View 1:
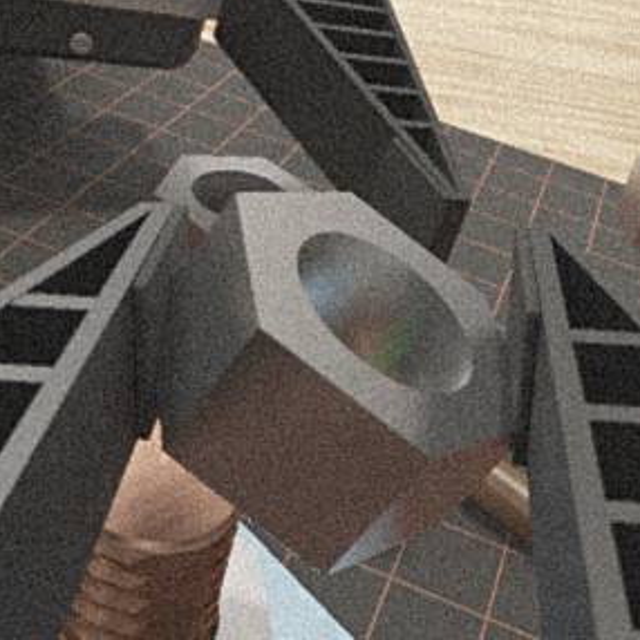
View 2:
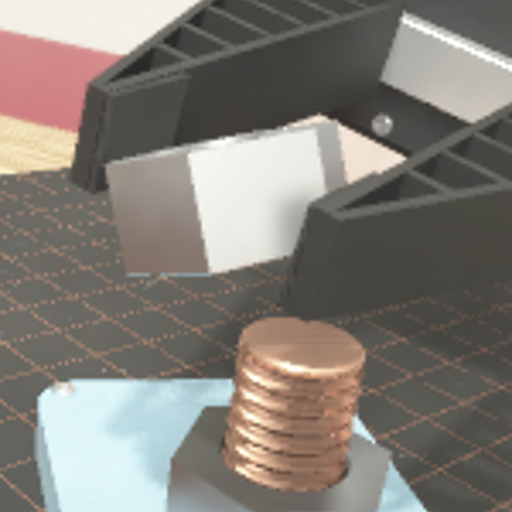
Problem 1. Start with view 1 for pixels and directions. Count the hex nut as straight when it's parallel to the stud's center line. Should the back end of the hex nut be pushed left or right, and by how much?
Left, 21°
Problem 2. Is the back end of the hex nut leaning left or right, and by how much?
Right, 21°
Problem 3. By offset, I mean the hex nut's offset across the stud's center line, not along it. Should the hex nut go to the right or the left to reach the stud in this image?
The left
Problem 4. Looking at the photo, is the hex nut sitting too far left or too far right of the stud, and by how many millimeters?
Too far right, 12.5 mm
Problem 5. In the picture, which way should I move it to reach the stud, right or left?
left
